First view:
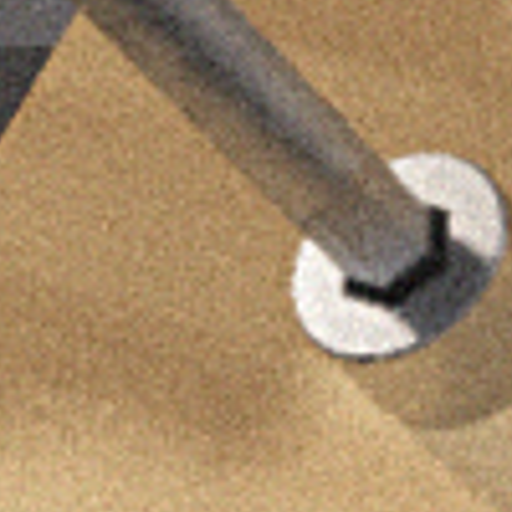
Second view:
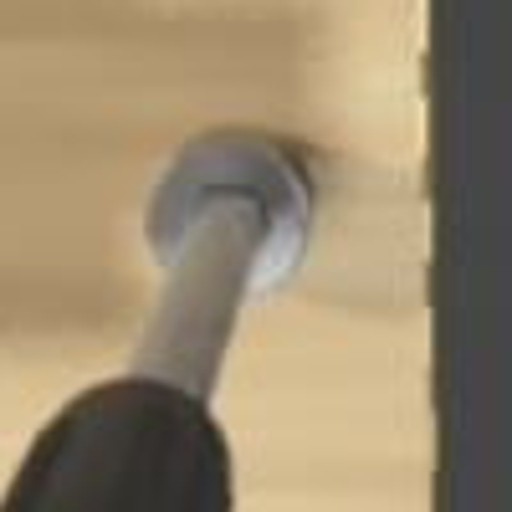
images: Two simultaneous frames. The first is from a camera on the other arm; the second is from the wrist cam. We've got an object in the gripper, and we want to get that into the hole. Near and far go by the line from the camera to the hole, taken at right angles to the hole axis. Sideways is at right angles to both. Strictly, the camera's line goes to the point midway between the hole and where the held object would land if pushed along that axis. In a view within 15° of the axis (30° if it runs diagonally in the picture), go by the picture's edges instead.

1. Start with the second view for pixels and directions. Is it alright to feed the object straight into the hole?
Yes. It's lined up and straight, so guide it straight in.
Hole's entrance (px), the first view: (395, 253)
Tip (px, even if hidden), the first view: (388, 244)
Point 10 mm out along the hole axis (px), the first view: (319, 176)
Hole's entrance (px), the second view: (227, 224)
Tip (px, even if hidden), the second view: (228, 227)
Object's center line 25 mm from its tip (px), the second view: (202, 295)
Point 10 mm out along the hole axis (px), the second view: (217, 250)
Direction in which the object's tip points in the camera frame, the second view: [-0.02, -0.15, 0.99]
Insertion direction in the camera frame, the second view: [-0.02, -0.16, 0.99]
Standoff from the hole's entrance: 1.2 mm
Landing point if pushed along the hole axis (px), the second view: (229, 224)
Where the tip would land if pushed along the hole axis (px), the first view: (397, 253)
